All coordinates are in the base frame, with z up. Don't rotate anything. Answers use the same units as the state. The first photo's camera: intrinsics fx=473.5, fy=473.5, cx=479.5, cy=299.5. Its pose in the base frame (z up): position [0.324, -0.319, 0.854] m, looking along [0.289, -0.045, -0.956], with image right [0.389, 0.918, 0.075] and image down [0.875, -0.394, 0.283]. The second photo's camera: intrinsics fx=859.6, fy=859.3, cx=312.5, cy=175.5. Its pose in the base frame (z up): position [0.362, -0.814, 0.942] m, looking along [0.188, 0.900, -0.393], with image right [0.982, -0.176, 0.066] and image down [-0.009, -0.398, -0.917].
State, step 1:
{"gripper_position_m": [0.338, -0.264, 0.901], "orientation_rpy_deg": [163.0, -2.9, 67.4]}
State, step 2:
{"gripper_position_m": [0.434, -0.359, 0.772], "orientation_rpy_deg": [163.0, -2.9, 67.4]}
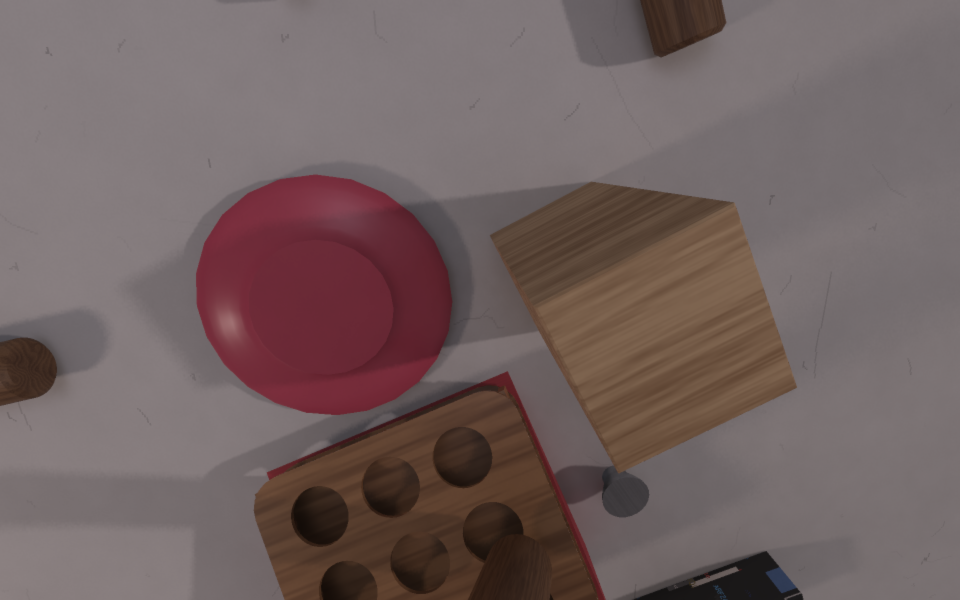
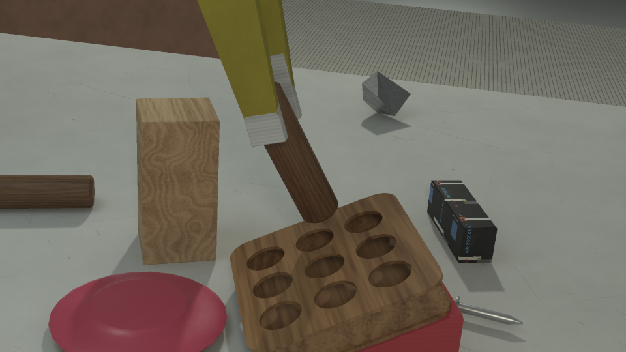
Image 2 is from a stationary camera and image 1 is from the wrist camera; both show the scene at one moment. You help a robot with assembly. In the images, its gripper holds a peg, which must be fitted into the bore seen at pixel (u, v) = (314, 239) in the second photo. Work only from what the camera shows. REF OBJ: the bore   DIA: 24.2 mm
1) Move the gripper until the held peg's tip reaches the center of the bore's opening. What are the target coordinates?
[0.430, -0.366, 0.757]

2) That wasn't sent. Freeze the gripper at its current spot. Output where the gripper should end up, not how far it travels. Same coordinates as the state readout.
[0.434, -0.359, 0.772]

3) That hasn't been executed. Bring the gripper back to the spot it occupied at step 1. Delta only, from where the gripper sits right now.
[-0.096, 0.095, 0.129]

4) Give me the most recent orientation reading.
[163.0, -2.9, 67.4]
